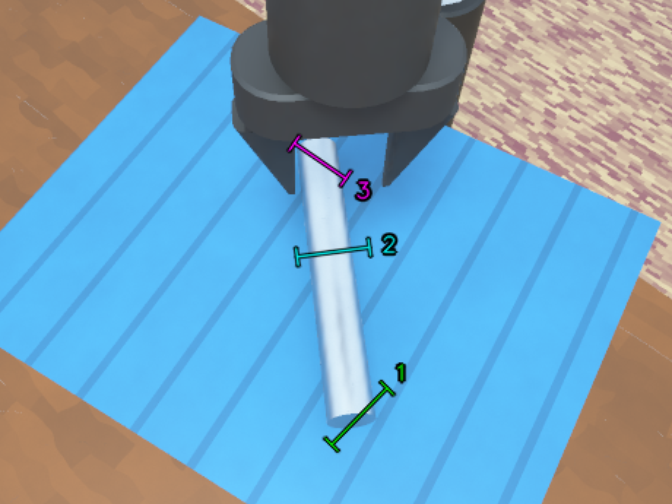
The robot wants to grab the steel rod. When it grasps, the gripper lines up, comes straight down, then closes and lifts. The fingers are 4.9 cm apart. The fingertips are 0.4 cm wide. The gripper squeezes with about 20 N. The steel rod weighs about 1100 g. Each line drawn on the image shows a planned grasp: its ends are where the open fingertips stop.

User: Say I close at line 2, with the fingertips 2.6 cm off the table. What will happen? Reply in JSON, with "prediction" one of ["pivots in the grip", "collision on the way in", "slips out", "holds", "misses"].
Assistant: {"prediction": "slips out"}
